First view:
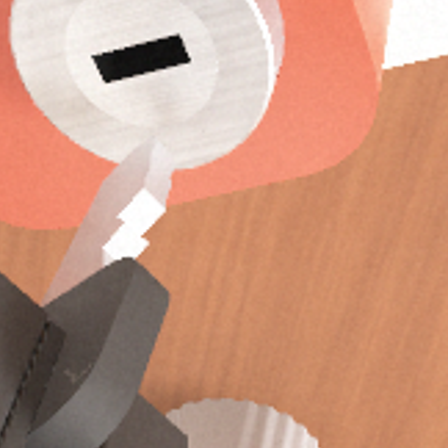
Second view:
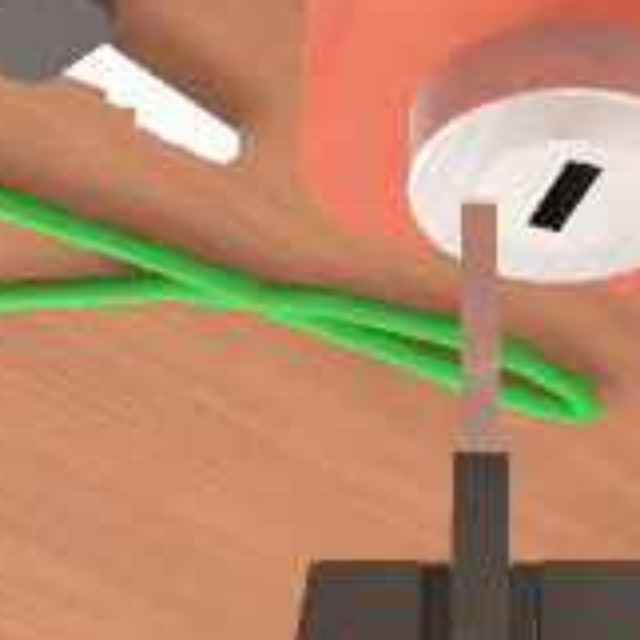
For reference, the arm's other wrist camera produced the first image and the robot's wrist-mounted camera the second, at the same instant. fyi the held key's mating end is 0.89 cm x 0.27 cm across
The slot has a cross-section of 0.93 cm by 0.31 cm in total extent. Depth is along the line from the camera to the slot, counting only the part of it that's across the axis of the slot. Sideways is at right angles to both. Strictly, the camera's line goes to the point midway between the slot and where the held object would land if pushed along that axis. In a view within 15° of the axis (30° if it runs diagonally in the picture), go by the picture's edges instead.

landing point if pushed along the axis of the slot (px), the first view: [162, 131]
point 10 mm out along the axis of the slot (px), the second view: [567, 297]
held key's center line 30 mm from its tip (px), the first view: [63, 347]
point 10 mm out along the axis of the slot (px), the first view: [115, 107]
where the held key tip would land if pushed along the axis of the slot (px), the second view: [479, 166]
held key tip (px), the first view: [152, 152]
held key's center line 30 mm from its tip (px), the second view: [480, 554]
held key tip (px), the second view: [479, 208]
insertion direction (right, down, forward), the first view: [0.05, -0.59, 0.80]
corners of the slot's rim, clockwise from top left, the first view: [91, 55], [179, 33], [191, 62], [104, 83]

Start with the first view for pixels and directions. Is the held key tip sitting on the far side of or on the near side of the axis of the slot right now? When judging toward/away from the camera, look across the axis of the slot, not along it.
far side

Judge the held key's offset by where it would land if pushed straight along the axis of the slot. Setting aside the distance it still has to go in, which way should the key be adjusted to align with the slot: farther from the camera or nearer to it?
Nearer
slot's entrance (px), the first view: [141, 59]

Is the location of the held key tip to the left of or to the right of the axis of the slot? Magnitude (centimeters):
right, 0.49 cm

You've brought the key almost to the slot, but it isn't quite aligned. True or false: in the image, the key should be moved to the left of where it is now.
True

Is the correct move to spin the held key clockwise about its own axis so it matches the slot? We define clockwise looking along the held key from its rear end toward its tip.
yes
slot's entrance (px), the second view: [563, 196]

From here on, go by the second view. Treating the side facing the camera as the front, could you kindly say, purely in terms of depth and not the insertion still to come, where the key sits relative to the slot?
In front of it

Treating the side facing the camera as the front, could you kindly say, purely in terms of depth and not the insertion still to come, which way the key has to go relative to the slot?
Toward the back
